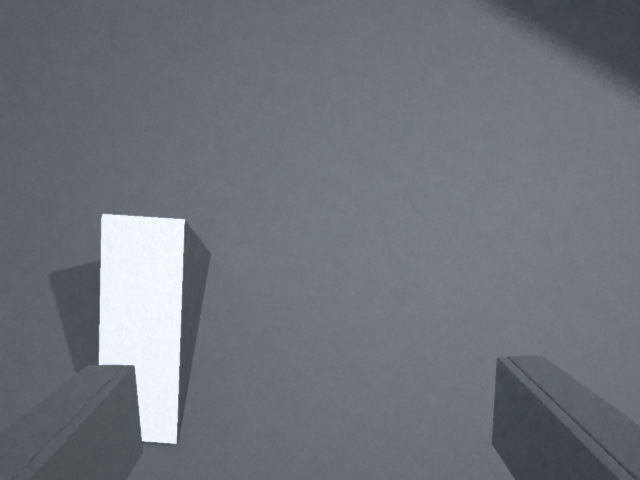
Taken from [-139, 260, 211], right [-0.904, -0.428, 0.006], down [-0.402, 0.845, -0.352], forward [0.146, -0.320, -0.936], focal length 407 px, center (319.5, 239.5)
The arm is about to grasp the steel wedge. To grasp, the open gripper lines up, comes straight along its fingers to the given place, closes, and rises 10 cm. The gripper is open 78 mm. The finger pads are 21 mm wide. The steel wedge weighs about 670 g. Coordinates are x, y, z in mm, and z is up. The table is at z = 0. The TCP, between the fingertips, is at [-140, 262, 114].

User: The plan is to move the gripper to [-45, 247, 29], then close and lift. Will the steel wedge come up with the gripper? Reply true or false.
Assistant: true
